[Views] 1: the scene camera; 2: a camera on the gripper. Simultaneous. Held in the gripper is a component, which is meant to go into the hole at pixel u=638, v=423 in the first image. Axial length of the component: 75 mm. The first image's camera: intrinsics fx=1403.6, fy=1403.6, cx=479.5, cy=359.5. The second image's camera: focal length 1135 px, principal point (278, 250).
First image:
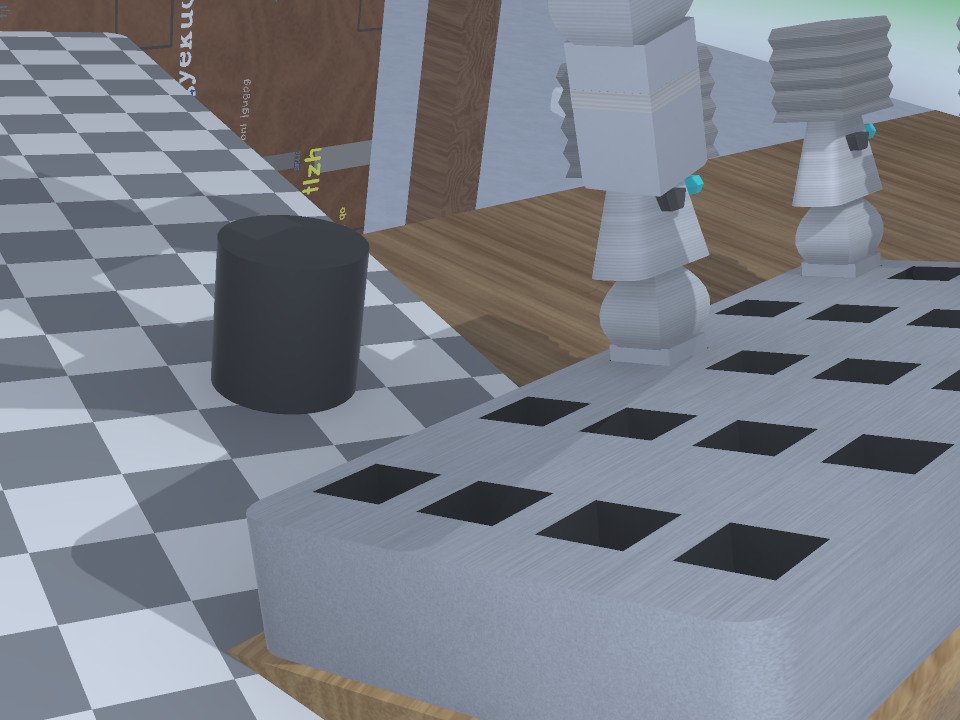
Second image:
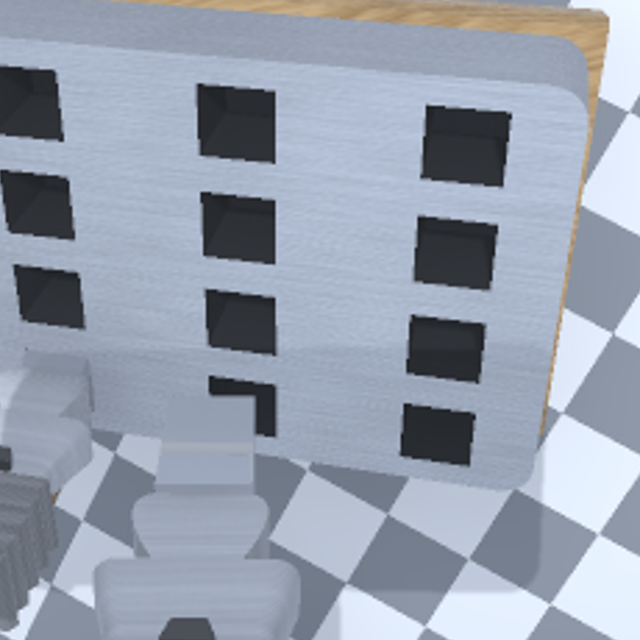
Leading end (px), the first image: (645, 176)
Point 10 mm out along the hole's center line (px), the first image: (633, 362)
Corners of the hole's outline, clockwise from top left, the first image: (578, 431), (626, 407), (698, 415), (651, 440)
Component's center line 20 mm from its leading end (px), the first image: (630, 41)
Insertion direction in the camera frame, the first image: [0.11, 0.97, 0.24]
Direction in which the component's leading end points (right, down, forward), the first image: [0.16, 0.88, 0.45]
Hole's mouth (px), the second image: (240, 322)
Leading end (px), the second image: (213, 429)
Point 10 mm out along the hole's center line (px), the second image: (227, 354)
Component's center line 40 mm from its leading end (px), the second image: (194, 619)
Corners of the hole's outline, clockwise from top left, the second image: (204, 288), (276, 297), (276, 356), (207, 346)
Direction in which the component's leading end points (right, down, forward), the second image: [0.01, -0.45, 0.89]
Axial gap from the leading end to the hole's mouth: 40.3 mm
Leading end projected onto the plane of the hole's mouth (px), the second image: (270, 287)
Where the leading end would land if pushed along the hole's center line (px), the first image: (666, 440)

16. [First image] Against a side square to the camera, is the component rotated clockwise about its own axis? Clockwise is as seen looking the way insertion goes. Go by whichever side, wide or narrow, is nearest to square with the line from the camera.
Yes

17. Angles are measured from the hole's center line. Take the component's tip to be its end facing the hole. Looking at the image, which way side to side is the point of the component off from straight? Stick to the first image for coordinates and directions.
Right

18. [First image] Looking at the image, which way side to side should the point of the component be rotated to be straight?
Left

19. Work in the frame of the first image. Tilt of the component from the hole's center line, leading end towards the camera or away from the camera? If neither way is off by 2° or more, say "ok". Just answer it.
Away

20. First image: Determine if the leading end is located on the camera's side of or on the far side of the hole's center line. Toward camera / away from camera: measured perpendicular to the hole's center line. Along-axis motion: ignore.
Camera's side

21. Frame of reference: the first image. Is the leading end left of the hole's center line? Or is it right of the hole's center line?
Right
